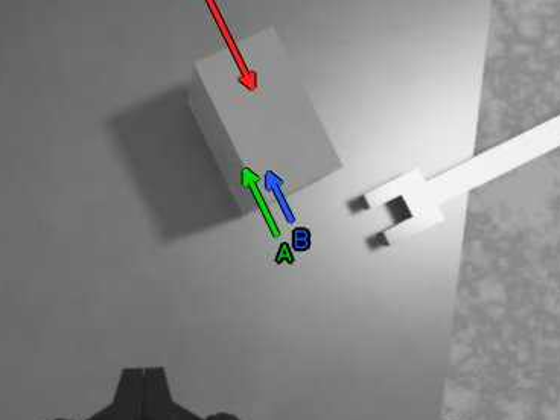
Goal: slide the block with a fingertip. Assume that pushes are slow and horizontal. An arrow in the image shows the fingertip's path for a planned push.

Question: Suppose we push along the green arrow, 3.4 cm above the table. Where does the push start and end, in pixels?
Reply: From [276, 234] to [245, 171]

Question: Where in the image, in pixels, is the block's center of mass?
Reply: [256, 130]

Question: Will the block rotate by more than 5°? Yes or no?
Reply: Yes
